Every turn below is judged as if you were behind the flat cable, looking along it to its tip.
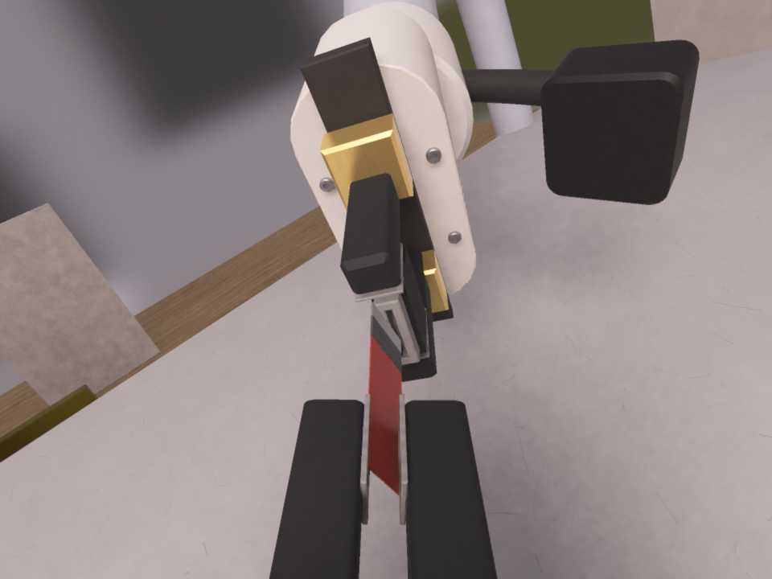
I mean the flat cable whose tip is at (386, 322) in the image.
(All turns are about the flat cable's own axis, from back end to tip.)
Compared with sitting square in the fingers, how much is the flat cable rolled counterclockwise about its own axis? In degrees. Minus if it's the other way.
26.9
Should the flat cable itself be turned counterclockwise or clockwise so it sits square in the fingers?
Clockwise
